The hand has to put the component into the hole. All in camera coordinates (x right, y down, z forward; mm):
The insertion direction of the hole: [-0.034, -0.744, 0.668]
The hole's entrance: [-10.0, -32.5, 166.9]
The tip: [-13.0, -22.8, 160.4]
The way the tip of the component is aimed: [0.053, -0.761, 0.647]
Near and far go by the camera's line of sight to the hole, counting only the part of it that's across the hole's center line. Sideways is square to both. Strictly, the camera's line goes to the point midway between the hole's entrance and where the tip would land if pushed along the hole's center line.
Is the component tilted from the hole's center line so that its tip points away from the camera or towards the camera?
towards
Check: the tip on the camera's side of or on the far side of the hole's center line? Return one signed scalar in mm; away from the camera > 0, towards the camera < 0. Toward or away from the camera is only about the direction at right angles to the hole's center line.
+1.9
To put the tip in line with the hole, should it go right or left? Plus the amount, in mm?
3.3 mm right
